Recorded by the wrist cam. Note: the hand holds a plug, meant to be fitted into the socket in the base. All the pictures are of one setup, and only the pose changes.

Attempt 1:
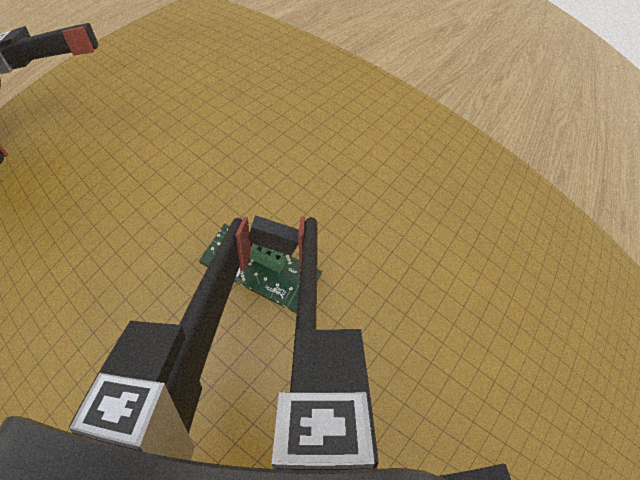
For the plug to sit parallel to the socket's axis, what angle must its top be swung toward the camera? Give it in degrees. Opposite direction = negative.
-6
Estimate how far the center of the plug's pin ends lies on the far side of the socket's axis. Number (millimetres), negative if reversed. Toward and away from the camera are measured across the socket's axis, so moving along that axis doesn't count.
-1.5
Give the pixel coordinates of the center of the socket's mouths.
[264, 250]

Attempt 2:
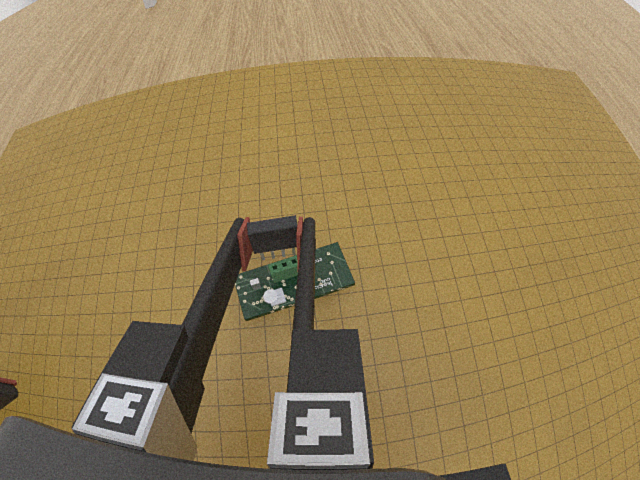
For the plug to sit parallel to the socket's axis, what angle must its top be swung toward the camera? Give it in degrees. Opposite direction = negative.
2
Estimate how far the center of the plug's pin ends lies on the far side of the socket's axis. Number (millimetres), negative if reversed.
1.6
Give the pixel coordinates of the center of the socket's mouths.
[289, 262]

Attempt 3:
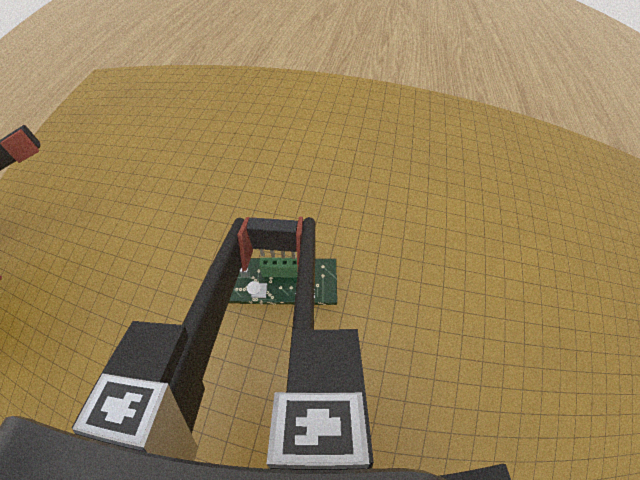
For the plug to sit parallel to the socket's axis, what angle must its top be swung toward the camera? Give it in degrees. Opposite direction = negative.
0
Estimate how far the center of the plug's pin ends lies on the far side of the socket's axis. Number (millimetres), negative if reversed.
-1.9
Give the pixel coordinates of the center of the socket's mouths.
[279, 262]

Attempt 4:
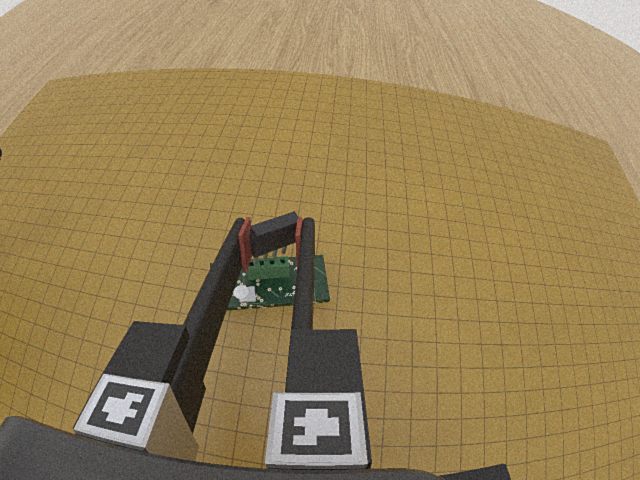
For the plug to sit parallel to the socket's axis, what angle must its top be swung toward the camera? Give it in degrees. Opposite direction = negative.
1
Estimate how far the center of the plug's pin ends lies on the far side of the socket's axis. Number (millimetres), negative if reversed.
1.4
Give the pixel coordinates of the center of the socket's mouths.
[267, 262]

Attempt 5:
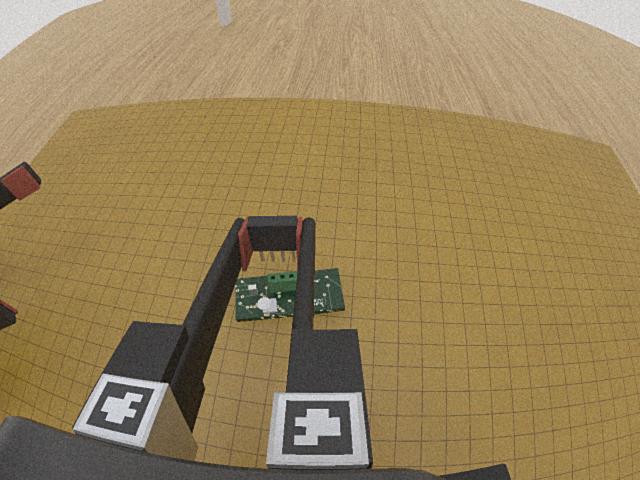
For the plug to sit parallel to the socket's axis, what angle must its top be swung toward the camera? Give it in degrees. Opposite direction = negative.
5
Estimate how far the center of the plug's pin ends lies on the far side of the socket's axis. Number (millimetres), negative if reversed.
-3.5
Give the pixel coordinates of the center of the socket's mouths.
[286, 276]

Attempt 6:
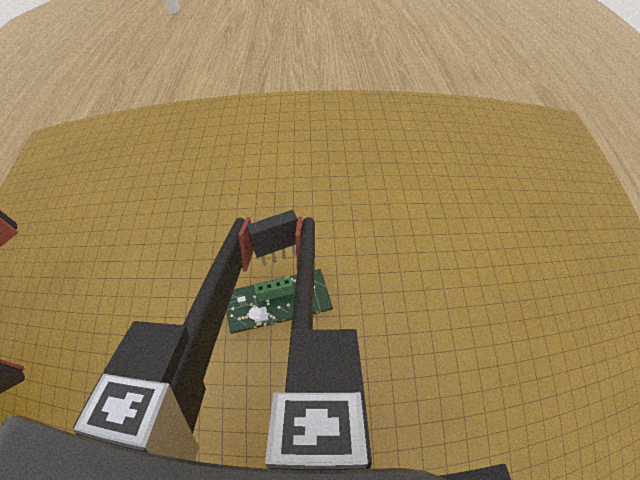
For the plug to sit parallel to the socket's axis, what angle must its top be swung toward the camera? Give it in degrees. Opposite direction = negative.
7
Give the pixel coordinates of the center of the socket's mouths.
[273, 284]

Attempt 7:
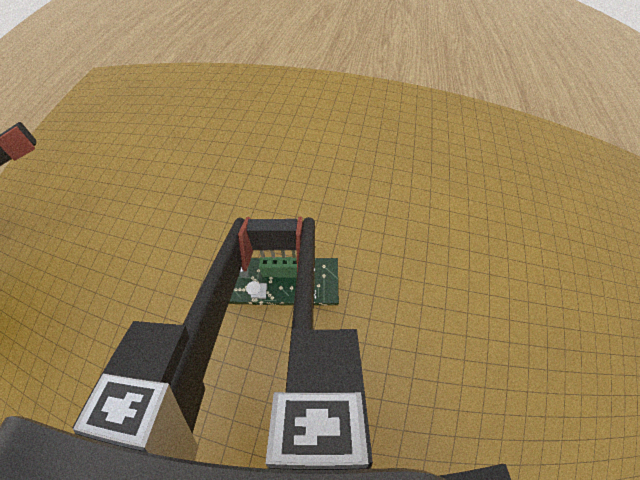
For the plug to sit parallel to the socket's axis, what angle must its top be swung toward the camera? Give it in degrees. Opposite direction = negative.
0
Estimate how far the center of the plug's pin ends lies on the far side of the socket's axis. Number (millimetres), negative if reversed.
0.0
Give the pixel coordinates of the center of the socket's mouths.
[279, 261]

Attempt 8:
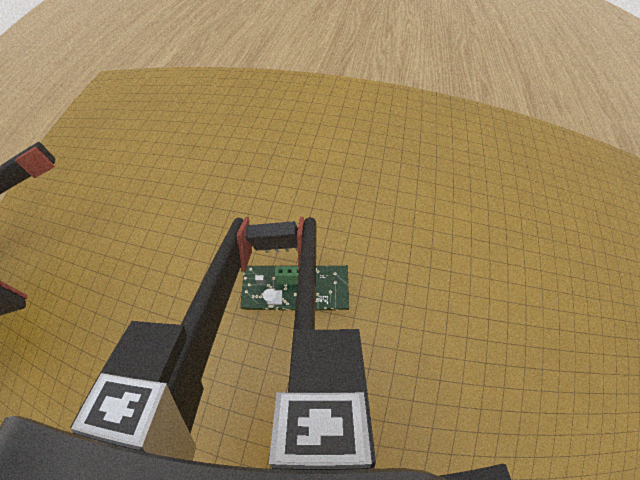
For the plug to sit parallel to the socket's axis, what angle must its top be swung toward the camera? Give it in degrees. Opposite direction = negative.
-8
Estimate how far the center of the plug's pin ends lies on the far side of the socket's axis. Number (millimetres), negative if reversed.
3.0
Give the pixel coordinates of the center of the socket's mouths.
[294, 270]
